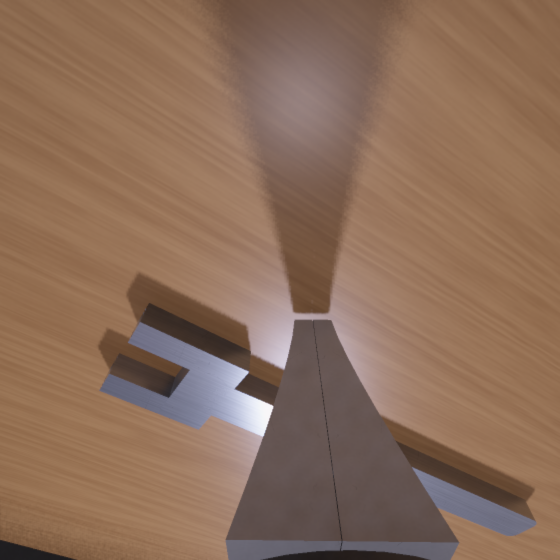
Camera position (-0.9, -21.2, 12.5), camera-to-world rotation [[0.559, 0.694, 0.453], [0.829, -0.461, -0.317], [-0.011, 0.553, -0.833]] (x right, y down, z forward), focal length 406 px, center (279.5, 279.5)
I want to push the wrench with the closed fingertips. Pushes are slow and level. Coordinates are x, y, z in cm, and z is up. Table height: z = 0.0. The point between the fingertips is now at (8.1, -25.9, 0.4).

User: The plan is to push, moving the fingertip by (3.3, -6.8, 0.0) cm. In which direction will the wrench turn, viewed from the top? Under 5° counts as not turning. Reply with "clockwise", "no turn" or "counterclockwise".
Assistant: counterclockwise
